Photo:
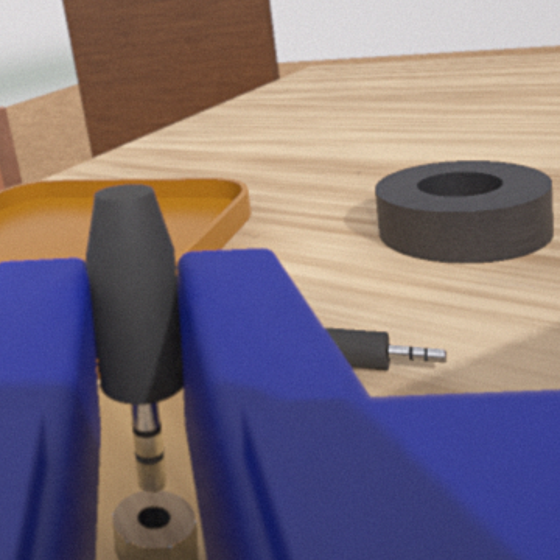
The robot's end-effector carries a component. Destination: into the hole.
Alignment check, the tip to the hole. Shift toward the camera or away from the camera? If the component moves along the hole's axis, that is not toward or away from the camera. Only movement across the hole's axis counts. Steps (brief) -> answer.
Tip at (152, 486), hole at (153, 517)
Gap along the axis ≈ 2.0 mm
Pushed straight in, it lands at (153, 501)
Its miss has a component of 16.6 px away from the camera
Scale that way ≈ 5.77 px/mm
Offset = 16.6 / 5.77 = 2.9 mm
Answer: Toward
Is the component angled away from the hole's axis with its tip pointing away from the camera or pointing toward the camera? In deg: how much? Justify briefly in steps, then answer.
Tip at (152, 486)
30 mm back along its center line: (129, 252)
If it were straight, that would be at (139, 251)
The difference has a component of 0.0 px toward the camera
At about 3.0 px/mm, that's 0.0 / 3.0 = 0.0 mm
Its back end leans asin(0.0 / 30) = 0° that way
Answer: 0 degrees
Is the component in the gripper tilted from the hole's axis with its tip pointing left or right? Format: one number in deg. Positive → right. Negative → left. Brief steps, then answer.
Tip at (152, 486)
30 mm back along its center line: (129, 252)
If it were straight, that would be at (139, 251)
The difference has a component of 9.3 px left
At about 8.91 px/mm, that's 9.3 / 8.91 = 1.0 mm
Its back end leans asin(1.0 / 30) = 2° that way, so its tip points right
Answer: +2
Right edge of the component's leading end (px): (162, 486)
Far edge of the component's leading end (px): (152, 480)
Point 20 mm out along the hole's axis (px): (144, 362)
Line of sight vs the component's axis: 53 degrees
